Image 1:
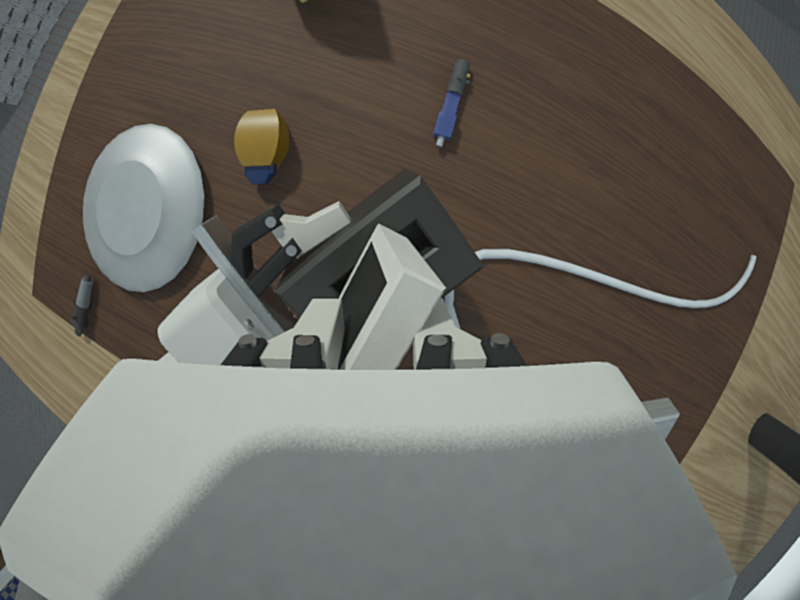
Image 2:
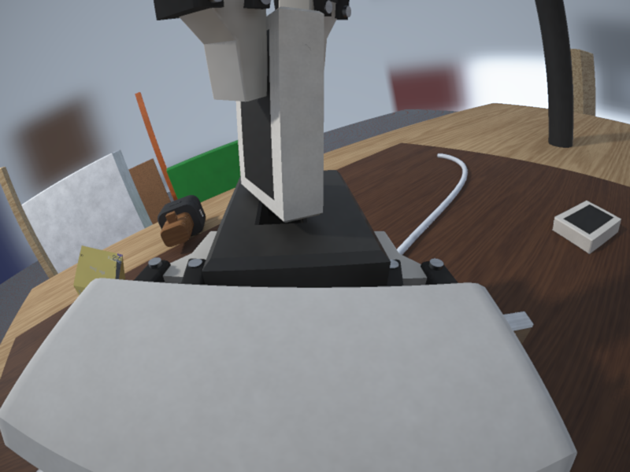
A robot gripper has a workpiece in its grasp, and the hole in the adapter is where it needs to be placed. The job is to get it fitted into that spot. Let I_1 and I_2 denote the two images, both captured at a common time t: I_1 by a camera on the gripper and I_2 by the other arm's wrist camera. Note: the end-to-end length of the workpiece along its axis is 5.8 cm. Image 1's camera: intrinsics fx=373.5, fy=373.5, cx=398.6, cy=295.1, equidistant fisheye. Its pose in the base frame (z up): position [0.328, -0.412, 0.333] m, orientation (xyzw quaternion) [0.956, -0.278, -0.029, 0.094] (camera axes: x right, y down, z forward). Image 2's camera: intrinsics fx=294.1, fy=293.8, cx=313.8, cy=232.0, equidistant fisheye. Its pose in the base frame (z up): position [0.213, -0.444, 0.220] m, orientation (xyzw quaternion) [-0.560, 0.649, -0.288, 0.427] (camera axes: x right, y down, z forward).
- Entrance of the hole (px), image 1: (383, 267)
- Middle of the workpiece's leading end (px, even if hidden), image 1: (367, 276)
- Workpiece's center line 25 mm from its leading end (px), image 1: (373, 299)
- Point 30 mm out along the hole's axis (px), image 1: (390, 296)
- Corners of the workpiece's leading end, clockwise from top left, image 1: (379, 226), (403, 238), (357, 322), (333, 312)
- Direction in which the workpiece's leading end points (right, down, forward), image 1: [-0.15, -0.36, 0.92]
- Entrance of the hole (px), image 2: (281, 196)
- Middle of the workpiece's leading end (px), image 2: (276, 198)
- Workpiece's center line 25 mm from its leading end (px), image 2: (272, 125)
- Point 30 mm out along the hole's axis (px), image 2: (278, 114)
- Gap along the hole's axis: 2.0 mm
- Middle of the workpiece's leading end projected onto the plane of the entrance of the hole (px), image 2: (276, 203)
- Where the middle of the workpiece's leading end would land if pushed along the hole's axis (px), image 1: (367, 274)
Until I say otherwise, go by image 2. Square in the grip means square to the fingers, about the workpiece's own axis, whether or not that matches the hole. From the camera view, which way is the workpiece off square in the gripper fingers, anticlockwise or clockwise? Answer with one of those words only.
clockwise
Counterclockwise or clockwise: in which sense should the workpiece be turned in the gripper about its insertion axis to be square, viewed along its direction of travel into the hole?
Counterclockwise
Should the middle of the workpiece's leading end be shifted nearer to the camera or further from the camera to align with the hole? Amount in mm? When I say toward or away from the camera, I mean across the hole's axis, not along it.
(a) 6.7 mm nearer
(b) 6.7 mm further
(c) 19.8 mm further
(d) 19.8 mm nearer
b
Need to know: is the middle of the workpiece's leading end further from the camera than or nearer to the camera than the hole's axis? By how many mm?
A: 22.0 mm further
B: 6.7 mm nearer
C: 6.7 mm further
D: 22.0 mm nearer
B
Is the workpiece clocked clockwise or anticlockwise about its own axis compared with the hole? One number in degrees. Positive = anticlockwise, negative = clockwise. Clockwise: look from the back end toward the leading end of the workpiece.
+24
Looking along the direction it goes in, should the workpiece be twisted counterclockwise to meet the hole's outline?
No.
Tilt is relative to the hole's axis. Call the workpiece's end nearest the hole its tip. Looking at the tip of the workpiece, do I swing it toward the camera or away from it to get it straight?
Away
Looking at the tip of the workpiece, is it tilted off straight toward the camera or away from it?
Toward
